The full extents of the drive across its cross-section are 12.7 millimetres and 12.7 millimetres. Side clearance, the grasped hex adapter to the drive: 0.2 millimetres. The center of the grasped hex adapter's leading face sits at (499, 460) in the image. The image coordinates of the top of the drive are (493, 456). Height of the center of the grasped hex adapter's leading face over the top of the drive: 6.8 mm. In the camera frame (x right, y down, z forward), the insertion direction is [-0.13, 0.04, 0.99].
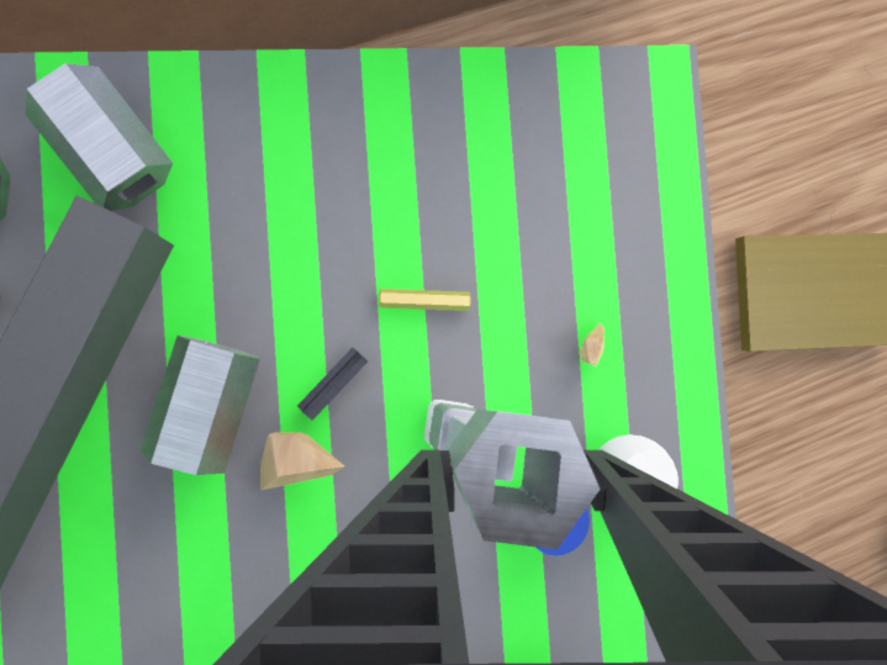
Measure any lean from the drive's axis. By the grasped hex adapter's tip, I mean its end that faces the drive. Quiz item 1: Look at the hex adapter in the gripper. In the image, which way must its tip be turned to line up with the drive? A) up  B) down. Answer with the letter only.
A

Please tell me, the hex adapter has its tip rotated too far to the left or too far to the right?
Too far to the right.

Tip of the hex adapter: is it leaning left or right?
Right.
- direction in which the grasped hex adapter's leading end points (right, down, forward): [-0.02, 0.12, 0.99]
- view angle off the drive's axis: 16 deg
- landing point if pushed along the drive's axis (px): (493, 456)
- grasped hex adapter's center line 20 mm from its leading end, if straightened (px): (519, 475)
